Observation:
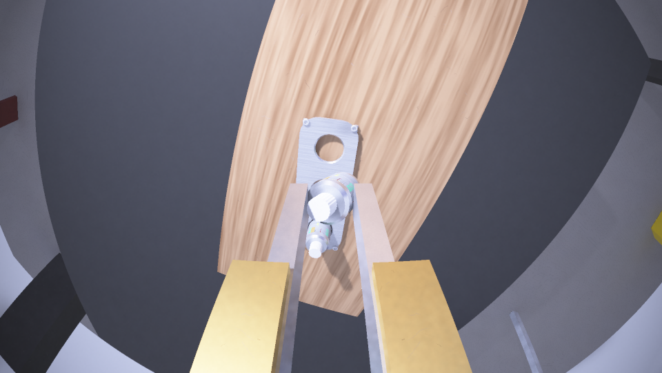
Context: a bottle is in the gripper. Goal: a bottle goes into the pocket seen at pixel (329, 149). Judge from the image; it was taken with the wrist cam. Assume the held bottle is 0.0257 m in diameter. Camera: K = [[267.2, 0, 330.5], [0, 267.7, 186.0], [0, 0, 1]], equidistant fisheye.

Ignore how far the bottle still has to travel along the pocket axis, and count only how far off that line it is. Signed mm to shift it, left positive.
17 mm
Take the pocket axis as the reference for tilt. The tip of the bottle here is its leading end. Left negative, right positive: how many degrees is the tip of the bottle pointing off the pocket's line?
16°
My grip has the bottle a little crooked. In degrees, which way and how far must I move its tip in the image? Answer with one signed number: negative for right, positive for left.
16°
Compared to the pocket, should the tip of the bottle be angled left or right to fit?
Left.
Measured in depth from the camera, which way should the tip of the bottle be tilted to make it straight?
Toward the camera
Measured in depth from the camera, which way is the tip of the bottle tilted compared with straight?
Away from the camera
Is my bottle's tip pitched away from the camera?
Yes.
